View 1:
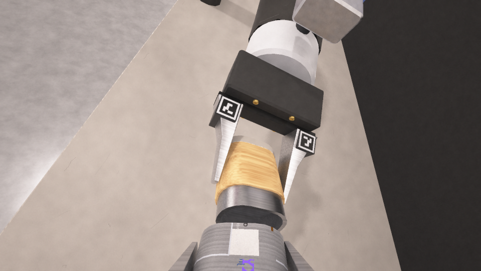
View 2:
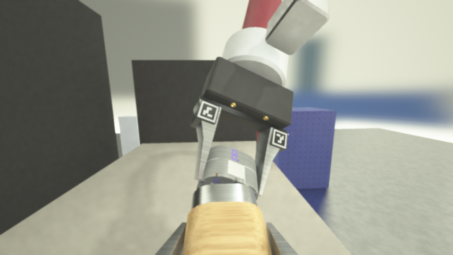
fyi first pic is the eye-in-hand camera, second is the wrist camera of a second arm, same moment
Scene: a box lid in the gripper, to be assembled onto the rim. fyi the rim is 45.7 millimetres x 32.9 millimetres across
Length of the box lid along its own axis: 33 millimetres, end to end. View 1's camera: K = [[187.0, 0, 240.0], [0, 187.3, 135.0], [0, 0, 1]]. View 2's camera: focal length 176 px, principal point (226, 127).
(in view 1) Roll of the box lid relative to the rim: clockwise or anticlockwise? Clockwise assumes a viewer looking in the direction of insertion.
anticlockwise
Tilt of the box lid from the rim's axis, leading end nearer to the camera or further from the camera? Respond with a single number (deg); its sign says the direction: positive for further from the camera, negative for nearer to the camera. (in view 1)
7
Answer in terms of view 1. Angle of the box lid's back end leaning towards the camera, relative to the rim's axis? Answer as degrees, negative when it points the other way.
7
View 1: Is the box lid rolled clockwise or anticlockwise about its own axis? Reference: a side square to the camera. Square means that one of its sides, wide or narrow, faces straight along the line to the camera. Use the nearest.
anticlockwise
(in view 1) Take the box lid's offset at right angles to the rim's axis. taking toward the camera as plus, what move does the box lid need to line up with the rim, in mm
+4.9 mm
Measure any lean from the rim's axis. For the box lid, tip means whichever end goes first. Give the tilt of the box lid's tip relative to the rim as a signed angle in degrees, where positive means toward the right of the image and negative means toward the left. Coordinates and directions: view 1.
+4°
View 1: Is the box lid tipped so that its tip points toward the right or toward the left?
Its tip points toward the right.
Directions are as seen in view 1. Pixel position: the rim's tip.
(251, 222)
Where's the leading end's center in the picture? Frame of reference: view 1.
(242, 241)
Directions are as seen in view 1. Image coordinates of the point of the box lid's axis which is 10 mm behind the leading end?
(241, 259)
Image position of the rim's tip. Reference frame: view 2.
(223, 198)
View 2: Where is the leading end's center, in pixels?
(227, 194)
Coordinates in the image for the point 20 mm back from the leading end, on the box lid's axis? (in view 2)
(228, 173)
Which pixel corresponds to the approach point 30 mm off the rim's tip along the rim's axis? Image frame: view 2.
(222, 168)
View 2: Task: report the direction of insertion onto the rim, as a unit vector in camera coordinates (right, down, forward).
[0.06, 0.54, -0.84]
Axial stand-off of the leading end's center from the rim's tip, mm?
9.2 mm
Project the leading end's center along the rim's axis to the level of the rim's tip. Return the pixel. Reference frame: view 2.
(228, 204)
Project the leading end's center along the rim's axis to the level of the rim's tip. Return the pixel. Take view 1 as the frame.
(241, 227)
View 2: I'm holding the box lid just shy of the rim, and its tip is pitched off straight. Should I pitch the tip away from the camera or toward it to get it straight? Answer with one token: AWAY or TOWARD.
TOWARD
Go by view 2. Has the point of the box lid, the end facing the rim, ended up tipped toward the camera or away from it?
Away from it
